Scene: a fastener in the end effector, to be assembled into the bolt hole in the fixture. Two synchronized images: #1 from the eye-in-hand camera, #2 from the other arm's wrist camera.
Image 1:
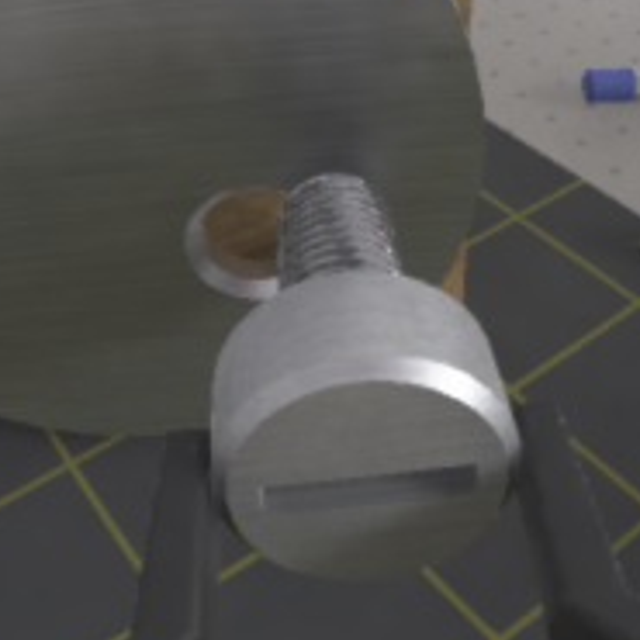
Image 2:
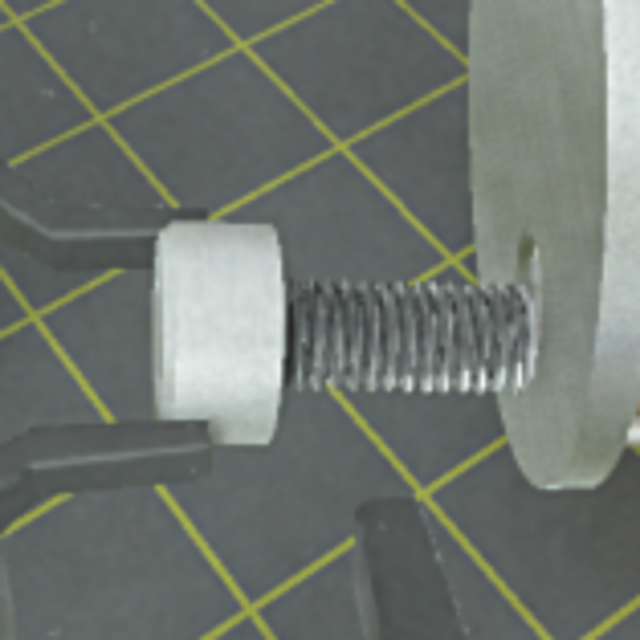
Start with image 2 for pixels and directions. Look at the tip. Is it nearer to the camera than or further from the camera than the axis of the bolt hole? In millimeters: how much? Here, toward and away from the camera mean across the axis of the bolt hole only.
11.2 mm nearer

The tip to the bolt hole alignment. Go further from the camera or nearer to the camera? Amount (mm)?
11.2 mm further

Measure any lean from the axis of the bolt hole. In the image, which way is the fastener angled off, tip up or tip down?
Tip down

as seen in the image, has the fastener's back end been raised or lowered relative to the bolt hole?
it's been raised.

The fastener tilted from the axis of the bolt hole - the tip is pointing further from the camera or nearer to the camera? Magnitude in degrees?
8 degrees further

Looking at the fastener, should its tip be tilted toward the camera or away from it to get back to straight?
toward
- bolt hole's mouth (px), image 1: (257, 245)
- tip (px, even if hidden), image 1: (333, 222)
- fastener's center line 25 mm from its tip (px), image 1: (347, 328)
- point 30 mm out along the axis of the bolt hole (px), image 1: (253, 402)
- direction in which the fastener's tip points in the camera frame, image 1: [-0.16, -0.54, 0.83]
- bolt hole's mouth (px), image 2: (528, 296)
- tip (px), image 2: (521, 339)
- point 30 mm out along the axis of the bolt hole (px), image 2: (329, 304)
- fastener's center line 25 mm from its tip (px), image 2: (348, 335)
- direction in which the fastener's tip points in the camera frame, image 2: [0.99, 0.02, 0.16]
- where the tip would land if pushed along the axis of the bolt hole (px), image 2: (544, 338)
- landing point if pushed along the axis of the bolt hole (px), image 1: (332, 207)

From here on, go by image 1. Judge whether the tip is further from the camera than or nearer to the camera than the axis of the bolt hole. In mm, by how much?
6.8 mm nearer

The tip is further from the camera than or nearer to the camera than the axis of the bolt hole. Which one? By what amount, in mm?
6.8 mm nearer
